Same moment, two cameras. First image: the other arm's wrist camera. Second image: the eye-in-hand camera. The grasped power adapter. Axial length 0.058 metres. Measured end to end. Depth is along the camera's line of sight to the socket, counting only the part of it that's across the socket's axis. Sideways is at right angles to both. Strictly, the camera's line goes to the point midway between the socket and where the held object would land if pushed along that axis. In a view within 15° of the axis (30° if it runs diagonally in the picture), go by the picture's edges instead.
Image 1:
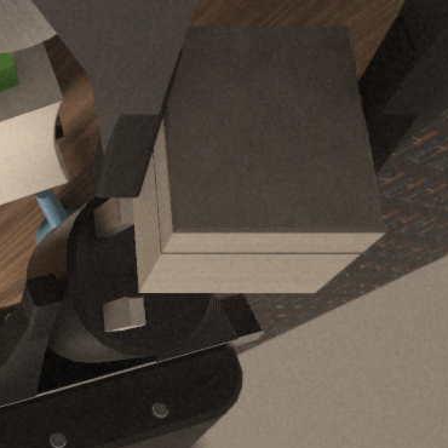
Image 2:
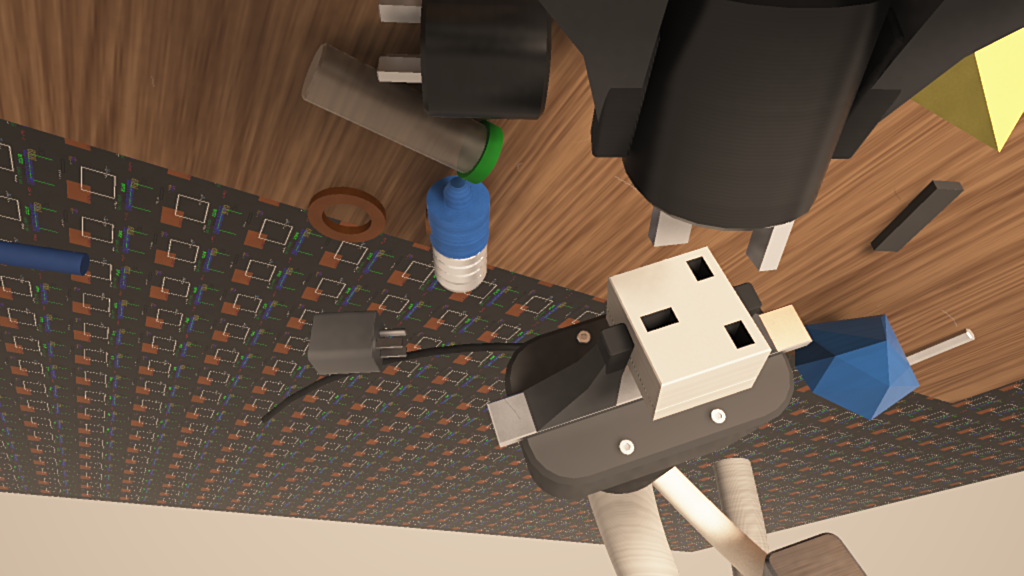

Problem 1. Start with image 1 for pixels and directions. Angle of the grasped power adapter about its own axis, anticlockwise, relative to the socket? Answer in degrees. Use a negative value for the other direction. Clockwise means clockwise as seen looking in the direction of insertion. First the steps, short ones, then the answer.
Across its tip, its midline runs from x=167, y=192 to x=179, y=322
Matched to the socket, that would run from x=173, y=192 to x=173, y=322
So it's rolled about 6° clockwise
Answer: -6
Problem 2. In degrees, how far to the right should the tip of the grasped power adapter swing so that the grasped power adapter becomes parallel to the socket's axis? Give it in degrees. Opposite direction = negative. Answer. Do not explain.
-16
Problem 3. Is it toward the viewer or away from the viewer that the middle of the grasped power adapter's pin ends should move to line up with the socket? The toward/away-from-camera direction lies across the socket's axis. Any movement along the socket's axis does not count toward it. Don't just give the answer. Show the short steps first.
Image 1: tip at x=173, y=256, socket at x=216, y=201
Image 2: tip at x=698, y=237, socket at x=685, y=311
Let g be the gap along the axis, d the offset away from image 1's camera, and s the offset to the right in image 1
s ≈ -1.4 mm
In image 1 it looks 14.2 mm out along the axis: 0.54 g - 0.84 d - 0.01 s = 14.2
In image 2 it looks 16.9 mm out along the axis: 0.53 g + 0.28 d - 0.8 s = 16.9
Solving: g = 28.9 mm, d = 1.7 mm
Answer: toward
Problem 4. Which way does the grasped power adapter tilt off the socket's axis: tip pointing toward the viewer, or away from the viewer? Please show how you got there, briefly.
Tip at x=173, y=256
50 mm back along its center line: x=95, y=288
If it were straight, that would be at x=128, y=330
The difference has a component of 16.3 px away from the viewer
At about 3.33 px/mm, that's 16.3 / 3.33 = 4.9 mm
Its rear end leans asin(4.9 / 50) = 6° that way, so its tip points toward the viewer
Answer: toward
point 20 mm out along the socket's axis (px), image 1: x=186, y=249
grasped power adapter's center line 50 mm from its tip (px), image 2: x=756, y=6
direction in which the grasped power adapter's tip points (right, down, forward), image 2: [0.00, 0.76, 0.65]
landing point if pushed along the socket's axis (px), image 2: x=682, y=304
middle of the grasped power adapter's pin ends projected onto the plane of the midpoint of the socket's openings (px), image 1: x=214, y=190
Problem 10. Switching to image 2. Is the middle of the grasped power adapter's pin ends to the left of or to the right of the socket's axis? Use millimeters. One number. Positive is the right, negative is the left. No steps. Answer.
-1.2
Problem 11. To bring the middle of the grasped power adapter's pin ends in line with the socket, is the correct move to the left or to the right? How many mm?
right, 1.2 mm
